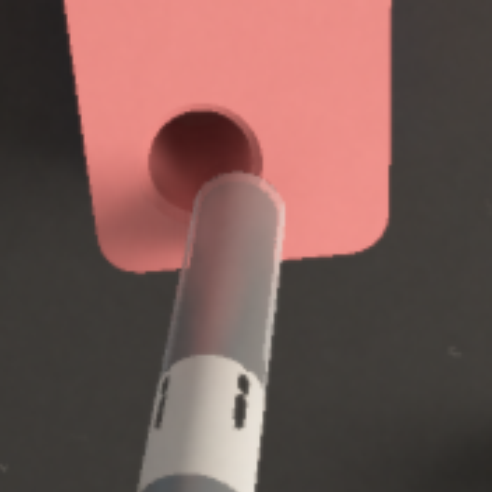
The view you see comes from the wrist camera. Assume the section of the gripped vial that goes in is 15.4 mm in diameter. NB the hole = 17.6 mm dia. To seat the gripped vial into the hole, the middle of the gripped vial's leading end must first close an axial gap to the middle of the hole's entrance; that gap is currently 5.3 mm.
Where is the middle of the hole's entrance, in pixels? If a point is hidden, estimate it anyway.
(200, 166)
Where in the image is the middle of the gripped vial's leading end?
(239, 210)
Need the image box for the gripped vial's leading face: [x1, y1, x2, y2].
[198, 173, 281, 245]
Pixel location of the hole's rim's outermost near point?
(196, 113)
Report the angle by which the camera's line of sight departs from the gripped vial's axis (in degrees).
33°
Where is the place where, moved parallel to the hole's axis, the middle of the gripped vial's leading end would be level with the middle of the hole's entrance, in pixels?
(238, 197)
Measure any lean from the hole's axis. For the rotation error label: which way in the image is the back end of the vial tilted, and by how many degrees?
Left, 8°
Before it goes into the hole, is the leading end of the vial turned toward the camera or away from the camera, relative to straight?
toward
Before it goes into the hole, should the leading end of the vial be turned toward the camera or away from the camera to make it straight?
away
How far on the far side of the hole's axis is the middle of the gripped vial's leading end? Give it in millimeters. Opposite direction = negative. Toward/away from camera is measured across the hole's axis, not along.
6.0
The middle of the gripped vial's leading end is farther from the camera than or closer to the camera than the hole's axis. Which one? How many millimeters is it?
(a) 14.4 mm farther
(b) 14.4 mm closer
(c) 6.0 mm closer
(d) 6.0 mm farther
d
